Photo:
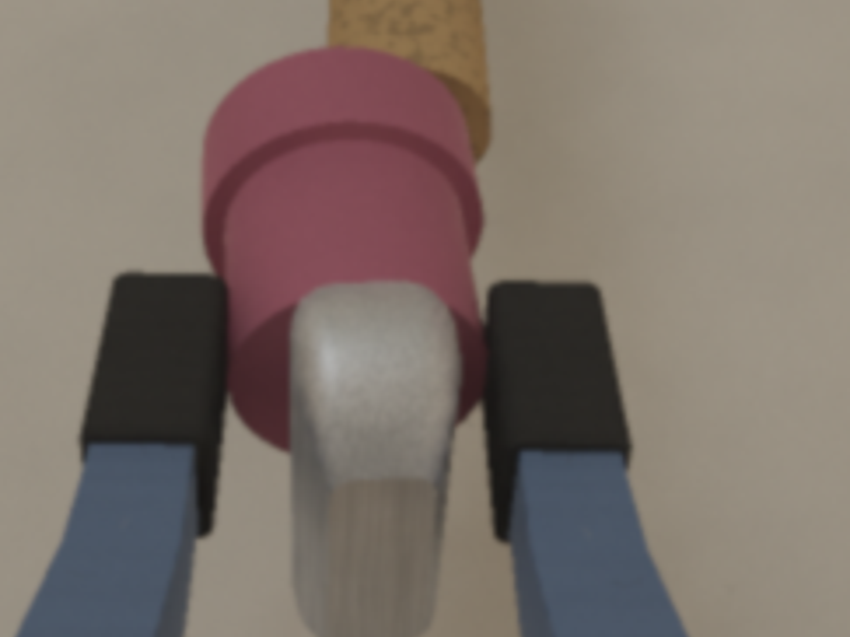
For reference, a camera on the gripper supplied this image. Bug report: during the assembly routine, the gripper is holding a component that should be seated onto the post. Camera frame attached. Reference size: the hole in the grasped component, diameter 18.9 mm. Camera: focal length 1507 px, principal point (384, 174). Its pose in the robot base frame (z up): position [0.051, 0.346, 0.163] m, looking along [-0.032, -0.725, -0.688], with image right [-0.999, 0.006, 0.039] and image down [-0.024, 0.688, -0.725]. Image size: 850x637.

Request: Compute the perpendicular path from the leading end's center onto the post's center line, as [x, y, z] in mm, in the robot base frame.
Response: [-7.5, 0.0, 0.2]
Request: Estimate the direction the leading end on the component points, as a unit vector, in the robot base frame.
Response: [0.08, -1.00, -0.04]
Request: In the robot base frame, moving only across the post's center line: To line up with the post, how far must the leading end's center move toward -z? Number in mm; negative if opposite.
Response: 0
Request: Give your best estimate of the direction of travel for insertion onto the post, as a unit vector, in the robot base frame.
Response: [0.00, -1.00, 0.00]
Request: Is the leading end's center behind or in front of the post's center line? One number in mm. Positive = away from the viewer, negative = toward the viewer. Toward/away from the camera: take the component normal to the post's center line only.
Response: 0
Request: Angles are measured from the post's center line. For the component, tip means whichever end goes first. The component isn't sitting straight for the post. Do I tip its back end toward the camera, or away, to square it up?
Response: Away
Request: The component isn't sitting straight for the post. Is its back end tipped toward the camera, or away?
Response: Toward
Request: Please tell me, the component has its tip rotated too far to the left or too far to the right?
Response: Too far to the left.
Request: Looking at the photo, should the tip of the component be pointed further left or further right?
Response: It should be pointed further right.
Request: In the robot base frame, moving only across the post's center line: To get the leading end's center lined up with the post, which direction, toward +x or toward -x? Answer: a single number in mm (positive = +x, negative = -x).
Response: -7
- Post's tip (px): (408, 132)
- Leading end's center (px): (335, 152)
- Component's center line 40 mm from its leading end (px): (368, 465)
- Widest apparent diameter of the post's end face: 168 px
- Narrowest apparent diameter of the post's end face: 124 px
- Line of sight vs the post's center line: 42 deg
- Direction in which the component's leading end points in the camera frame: [-0.09, -0.66, 0.75]
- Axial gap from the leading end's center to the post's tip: 3 mm
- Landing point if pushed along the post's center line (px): (336, 131)
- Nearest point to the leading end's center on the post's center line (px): (408, 153)
